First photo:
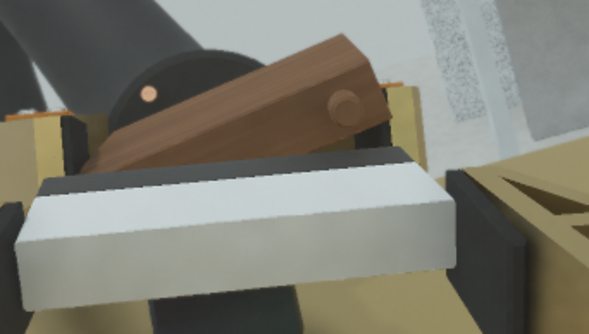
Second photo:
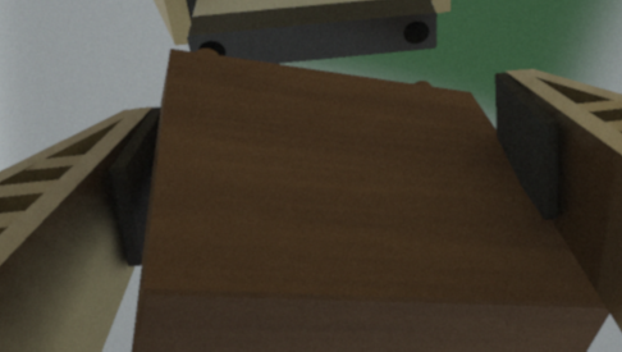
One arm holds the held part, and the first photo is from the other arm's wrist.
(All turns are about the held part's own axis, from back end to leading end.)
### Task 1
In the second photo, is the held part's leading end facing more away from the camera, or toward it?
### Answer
away
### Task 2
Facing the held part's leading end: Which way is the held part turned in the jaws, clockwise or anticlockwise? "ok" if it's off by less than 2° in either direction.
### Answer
anticlockwise
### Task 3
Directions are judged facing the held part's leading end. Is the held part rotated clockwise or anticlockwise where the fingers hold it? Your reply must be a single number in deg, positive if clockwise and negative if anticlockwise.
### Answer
-20
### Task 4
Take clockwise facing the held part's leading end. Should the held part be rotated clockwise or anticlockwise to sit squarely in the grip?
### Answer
clockwise
